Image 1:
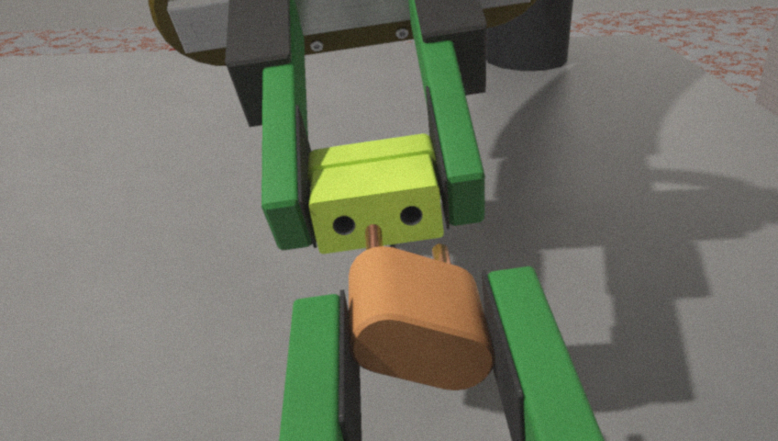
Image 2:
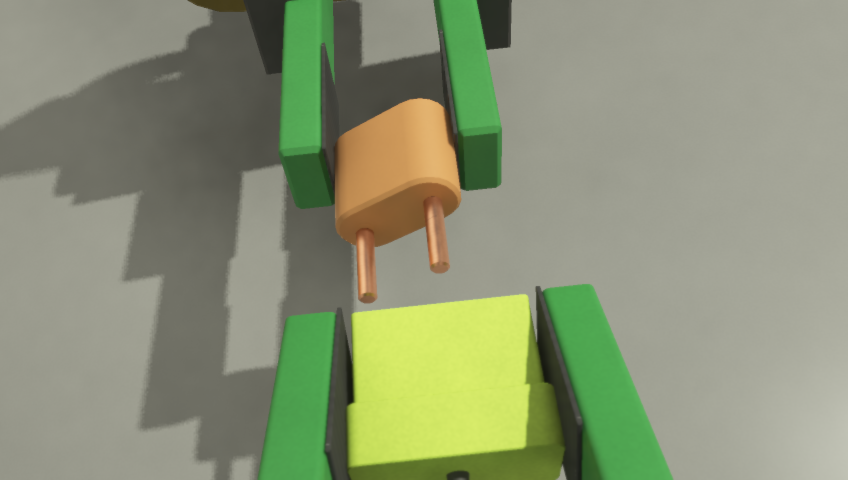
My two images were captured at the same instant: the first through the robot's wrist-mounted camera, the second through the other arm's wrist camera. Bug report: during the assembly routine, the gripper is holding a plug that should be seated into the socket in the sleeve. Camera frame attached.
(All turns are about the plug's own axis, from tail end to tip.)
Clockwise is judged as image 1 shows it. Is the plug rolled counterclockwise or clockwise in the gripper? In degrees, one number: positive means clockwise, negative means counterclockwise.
28
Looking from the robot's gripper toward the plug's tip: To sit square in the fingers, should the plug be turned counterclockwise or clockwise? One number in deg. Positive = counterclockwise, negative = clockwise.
28
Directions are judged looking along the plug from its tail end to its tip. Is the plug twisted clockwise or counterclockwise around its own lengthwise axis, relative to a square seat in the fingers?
Clockwise
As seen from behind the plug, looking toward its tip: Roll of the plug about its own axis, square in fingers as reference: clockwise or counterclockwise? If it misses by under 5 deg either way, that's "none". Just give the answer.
Clockwise
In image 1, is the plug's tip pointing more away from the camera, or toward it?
Away
